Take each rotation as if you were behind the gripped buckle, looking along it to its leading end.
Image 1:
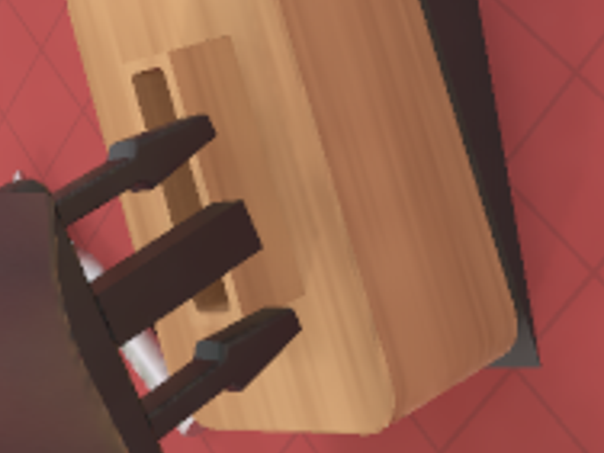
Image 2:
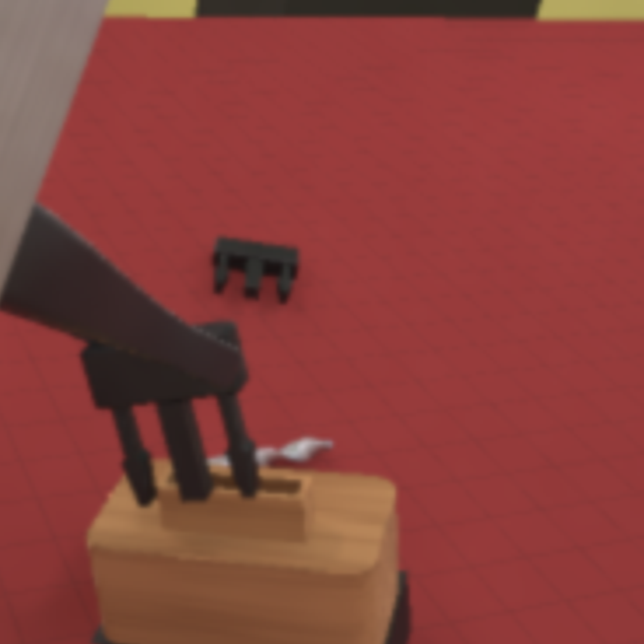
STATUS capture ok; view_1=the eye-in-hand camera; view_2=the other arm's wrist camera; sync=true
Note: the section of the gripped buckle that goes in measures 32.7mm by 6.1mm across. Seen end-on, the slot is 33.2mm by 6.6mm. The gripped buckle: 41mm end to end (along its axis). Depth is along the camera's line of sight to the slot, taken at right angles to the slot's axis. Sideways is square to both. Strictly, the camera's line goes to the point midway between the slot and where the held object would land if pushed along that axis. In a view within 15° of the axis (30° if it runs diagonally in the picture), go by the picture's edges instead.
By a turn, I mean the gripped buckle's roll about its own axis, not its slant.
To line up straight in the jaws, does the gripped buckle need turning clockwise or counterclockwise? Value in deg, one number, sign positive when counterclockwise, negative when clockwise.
-27
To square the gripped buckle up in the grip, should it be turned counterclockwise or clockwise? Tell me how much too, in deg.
27° clockwise
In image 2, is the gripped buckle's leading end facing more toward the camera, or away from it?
away
